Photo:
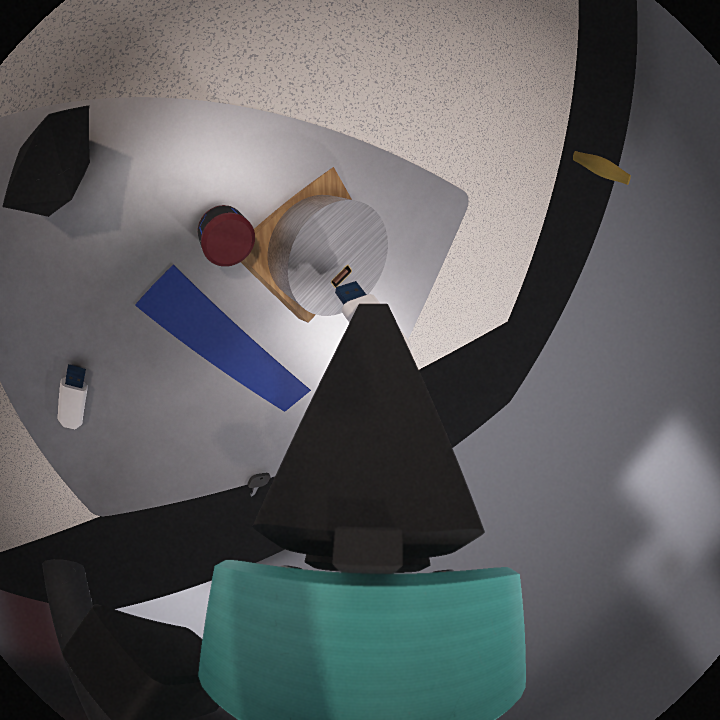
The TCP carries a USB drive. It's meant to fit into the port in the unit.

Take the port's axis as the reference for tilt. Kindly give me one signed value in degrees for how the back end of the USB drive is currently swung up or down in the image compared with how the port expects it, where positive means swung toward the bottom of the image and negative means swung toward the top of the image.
+19°

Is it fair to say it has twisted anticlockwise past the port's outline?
No

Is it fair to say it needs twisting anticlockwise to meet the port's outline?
Yes

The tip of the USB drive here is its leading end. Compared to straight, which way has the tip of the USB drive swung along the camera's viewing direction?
Toward the camera

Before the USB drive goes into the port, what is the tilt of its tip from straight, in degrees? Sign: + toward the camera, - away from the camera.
+10°

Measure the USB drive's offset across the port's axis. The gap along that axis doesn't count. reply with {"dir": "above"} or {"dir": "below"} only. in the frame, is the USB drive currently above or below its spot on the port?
{"dir": "below"}
